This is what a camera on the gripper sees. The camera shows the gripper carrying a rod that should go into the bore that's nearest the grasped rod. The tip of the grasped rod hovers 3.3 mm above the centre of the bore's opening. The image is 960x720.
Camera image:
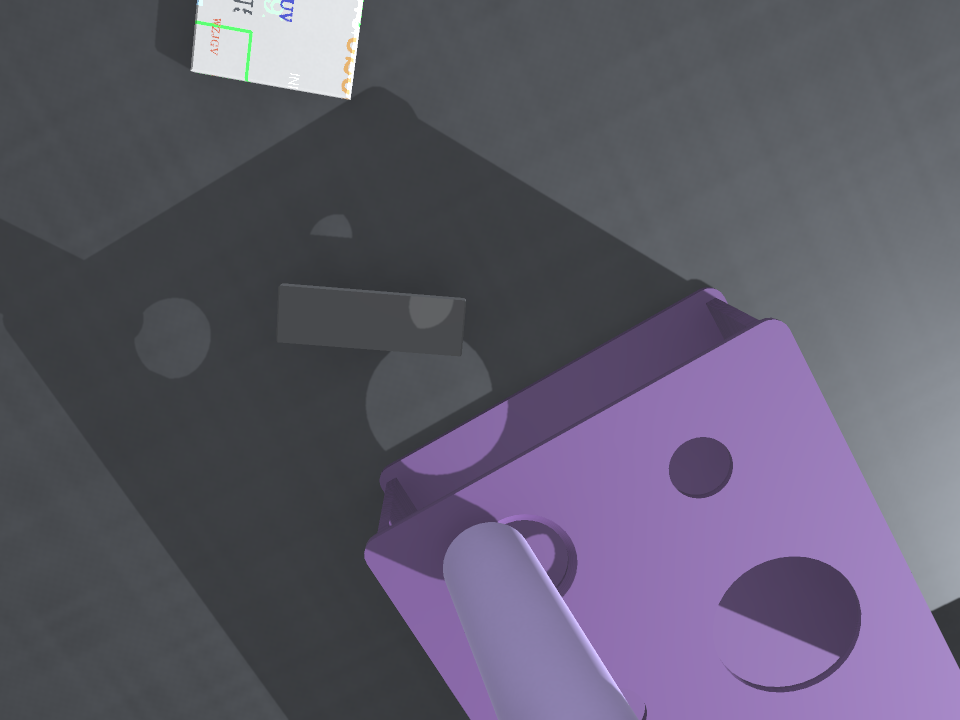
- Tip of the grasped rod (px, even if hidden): [486, 562]
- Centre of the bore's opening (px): [523, 564]
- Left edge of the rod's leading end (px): [446, 571]
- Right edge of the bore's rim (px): [568, 557]
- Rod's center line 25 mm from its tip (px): [516, 621]
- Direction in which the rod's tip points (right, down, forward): [-0.22, -0.23, 0.95]
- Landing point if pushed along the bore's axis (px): [485, 555]
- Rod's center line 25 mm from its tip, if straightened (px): [492, 622]
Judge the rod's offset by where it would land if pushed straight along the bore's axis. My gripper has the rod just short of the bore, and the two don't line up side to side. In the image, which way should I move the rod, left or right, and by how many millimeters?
Right, 8 mm
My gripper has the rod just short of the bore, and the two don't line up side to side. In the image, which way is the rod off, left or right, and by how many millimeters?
Left, 8 mm
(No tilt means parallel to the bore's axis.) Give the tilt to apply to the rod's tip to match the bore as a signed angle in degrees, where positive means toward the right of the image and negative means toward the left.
+10°
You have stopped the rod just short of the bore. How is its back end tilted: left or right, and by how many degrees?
Right, 10°
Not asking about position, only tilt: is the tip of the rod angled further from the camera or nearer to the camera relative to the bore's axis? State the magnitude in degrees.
2 degrees nearer
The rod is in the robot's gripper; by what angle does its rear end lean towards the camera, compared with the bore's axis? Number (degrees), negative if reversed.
-2
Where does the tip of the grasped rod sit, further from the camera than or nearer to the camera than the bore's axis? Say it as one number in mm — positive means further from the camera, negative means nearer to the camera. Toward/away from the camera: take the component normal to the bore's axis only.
-3
